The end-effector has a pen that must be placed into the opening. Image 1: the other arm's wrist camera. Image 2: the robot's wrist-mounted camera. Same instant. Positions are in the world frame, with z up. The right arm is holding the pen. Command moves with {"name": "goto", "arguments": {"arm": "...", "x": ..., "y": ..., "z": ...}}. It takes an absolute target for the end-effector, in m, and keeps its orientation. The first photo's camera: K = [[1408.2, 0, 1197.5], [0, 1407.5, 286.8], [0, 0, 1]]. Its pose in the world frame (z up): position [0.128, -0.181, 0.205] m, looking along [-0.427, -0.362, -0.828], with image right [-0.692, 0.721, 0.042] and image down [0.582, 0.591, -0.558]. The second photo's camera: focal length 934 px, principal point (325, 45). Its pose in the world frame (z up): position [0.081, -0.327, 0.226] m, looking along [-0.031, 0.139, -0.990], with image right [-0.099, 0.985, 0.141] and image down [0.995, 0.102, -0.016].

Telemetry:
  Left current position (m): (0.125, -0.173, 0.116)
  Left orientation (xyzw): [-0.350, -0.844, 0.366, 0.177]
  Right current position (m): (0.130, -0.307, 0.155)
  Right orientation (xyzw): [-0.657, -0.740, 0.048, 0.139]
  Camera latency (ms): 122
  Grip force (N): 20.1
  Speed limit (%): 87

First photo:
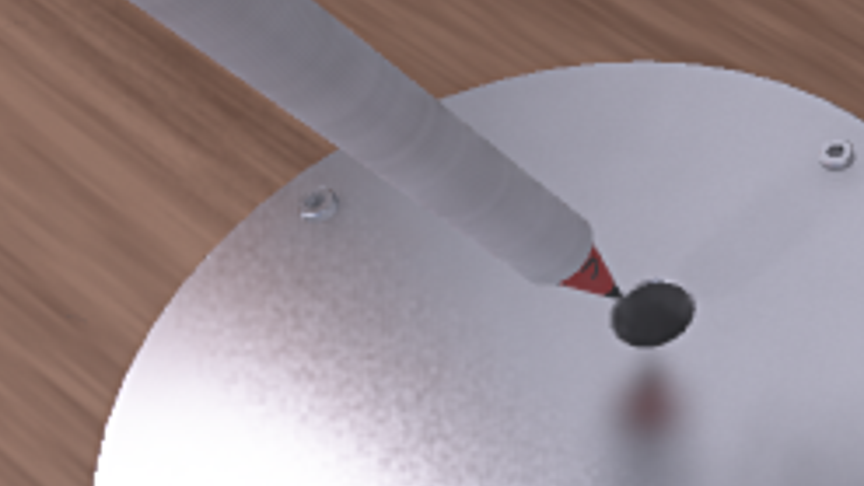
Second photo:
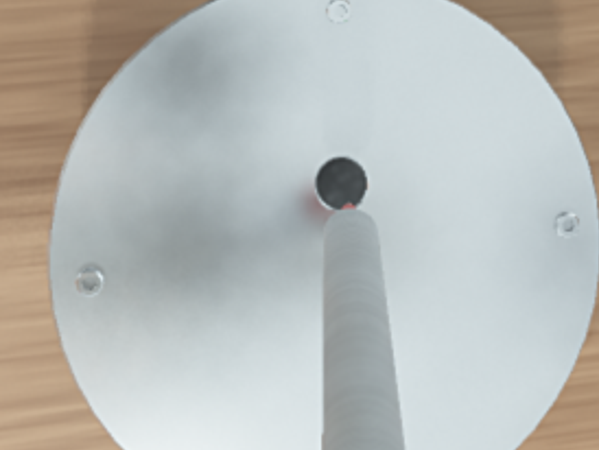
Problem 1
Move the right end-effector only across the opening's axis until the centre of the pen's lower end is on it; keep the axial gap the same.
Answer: {"name": "goto", "arguments": {"arm": "right", "x": 0.127, "y": -0.307, "z": 0.155}}
